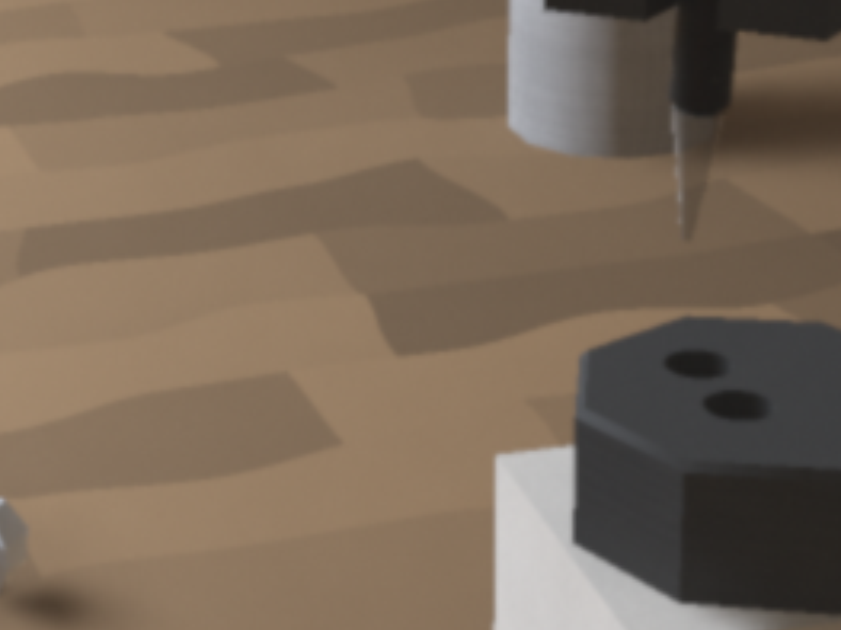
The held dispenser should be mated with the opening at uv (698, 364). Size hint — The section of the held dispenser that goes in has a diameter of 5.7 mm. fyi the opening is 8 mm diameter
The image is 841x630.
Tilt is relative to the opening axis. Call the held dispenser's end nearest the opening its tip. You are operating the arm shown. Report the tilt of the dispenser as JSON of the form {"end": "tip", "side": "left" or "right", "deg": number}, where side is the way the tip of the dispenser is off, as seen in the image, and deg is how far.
{"end": "tip", "side": "left", "deg": 3.2}
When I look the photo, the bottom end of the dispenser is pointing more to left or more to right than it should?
left
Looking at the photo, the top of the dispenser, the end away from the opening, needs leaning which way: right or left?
left
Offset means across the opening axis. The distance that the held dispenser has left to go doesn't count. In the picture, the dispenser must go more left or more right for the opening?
More right
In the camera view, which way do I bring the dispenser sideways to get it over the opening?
To the right
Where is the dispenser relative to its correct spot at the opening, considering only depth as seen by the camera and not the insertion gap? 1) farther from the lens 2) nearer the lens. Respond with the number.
2
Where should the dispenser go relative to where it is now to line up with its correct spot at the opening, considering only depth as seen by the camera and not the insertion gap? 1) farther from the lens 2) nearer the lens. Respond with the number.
1
